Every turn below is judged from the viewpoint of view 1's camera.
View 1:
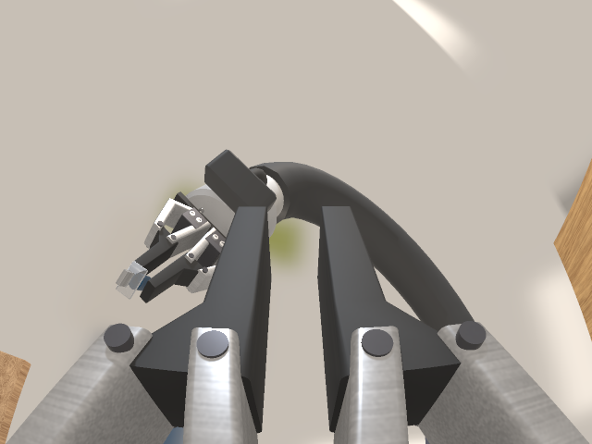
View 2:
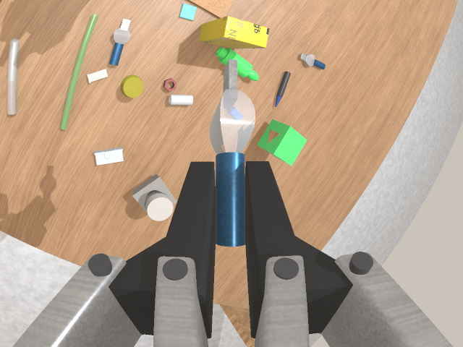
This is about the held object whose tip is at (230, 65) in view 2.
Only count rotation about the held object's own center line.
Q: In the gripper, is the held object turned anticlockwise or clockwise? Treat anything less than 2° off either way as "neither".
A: anticlockwise
